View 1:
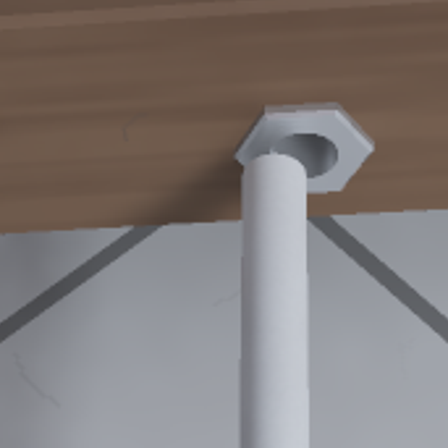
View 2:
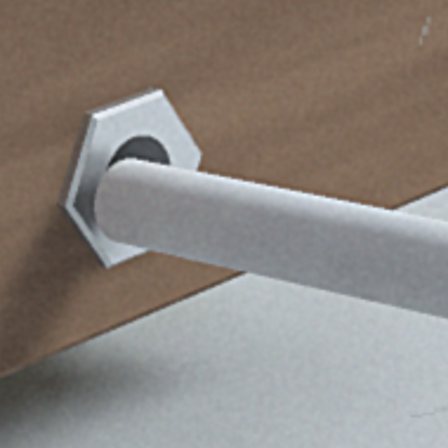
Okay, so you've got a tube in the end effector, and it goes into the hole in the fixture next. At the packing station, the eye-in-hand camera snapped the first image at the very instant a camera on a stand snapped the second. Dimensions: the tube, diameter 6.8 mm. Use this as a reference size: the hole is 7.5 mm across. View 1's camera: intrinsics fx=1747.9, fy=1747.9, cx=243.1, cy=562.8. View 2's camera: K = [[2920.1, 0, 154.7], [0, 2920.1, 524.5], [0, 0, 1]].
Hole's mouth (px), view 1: (303, 156)
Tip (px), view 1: (274, 176)
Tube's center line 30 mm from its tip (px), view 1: (274, 403)
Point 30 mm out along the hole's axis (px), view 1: (310, 390)
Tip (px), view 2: (126, 201)
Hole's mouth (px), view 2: (137, 180)
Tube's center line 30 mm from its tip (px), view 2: (393, 258)
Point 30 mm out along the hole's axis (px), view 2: (406, 253)
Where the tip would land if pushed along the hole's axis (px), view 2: (108, 196)
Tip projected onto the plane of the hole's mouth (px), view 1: (274, 160)
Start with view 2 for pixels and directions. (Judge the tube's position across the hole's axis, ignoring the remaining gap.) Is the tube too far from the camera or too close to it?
Too close to the camera, by 2.7 mm.
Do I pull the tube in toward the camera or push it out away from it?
Push it out away from the camera, 2.7 mm.
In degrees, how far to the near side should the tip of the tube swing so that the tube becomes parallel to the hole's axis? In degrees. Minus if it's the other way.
+2
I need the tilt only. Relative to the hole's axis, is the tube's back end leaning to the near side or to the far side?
Near side
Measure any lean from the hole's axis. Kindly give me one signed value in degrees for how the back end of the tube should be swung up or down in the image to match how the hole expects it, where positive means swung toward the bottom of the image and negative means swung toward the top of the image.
+2°
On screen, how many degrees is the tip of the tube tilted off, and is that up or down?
2°, down
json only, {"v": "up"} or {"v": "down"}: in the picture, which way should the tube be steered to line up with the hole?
{"v": "up"}
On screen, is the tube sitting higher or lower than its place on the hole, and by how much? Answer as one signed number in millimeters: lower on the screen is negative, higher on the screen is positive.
-1.9 mm
